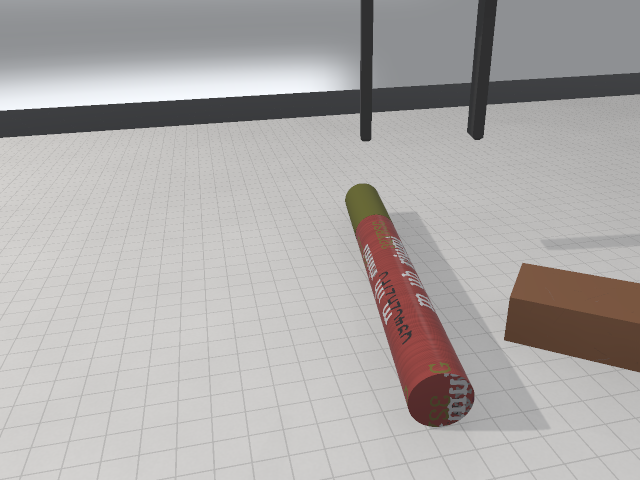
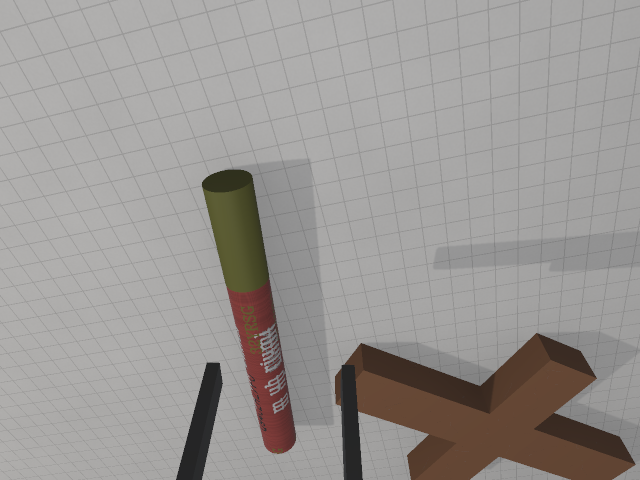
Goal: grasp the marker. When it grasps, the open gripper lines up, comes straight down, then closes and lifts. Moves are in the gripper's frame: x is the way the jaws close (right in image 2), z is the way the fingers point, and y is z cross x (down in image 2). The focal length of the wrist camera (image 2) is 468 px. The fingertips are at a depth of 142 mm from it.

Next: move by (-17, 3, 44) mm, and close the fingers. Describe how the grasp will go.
It's held firmly, and lifts cleanly.

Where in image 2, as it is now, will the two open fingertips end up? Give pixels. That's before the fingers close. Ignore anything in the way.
(198, 284) and (292, 286)

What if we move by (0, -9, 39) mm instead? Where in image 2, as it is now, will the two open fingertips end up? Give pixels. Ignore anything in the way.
(238, 266) and (338, 268)

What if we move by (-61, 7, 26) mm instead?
(66, 322) and (167, 324)

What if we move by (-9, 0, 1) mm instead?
(194, 367) and (312, 369)
